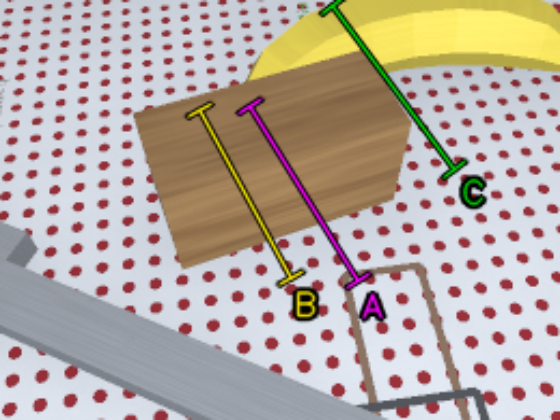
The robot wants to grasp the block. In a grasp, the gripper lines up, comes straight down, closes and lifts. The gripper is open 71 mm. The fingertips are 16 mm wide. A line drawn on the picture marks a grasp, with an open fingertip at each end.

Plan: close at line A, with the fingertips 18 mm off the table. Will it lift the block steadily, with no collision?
Yes.
